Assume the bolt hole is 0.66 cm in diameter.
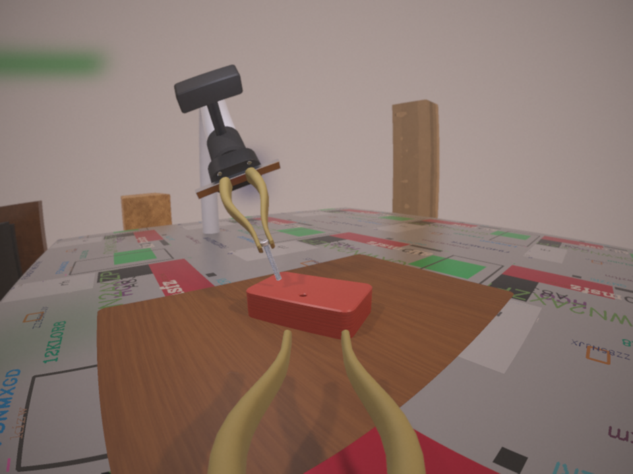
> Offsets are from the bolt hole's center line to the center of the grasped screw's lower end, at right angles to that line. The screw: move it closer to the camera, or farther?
Closer

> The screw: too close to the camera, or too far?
Too far

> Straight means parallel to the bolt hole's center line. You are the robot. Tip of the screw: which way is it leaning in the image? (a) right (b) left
a

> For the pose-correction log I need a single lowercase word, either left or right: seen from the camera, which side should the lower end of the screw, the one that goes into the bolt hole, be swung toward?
left

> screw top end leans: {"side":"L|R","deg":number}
{"side":"L","deg":18}

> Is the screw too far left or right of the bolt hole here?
left

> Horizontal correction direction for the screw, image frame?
right

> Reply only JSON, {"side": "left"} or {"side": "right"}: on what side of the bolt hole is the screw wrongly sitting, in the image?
{"side": "left"}
